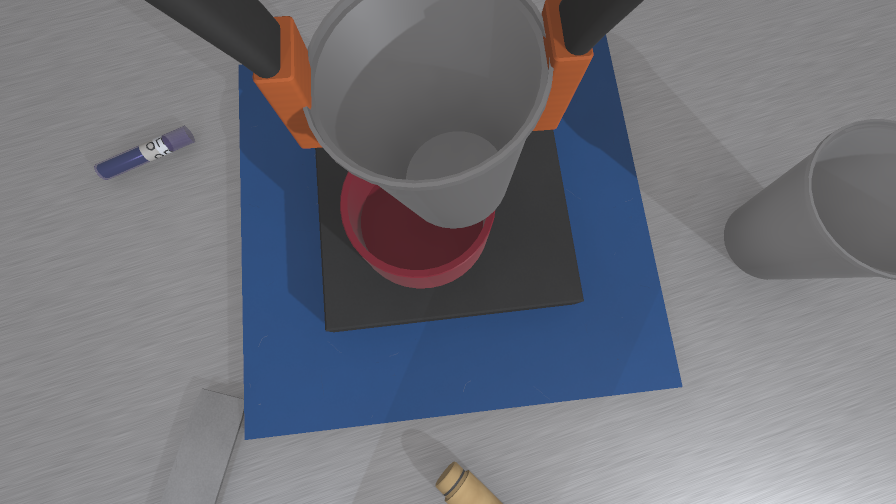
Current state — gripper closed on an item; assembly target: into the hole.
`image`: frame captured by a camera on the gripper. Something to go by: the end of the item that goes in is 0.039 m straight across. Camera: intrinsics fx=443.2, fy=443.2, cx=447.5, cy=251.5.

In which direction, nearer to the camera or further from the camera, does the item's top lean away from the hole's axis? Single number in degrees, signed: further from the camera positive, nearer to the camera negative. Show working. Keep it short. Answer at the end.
Lower end at (455, 178)
50 mm back along its center line: (433, 104)
If it were straight, that would be at (458, 106)
The difference has a component of 5.1 px further from the camera
At about 3.46 px/mm, that's 5.1 / 3.46 = 1.5 mm
Its top leans asin(1.5 / 50) = 2° that way, so its lower end points nearer to the camera
So: 2
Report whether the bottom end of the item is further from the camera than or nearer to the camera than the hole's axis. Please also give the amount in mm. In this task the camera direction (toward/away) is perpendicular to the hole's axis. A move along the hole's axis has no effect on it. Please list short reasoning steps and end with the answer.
Lower end at (455, 178), hole at (417, 200)
Gap along the axis ≈ 3.6 mm
Pushed straight in, it lands at (455, 181)
Its miss has a component of 16.2 px further from the camera
Scale that way ≈ 2.51 px/mm
Offset = 16.2 / 2.51 = 6.5 mm
So: Further, 6.5 mm
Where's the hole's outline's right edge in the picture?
(487, 195)
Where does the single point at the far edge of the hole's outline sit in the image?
(413, 136)
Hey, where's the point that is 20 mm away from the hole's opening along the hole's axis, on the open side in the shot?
(413, 181)
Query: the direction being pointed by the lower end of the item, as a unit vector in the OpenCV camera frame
[0.13, 0.23, 0.96]
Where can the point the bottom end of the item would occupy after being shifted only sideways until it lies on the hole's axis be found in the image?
(417, 197)
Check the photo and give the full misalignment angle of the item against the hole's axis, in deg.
7°
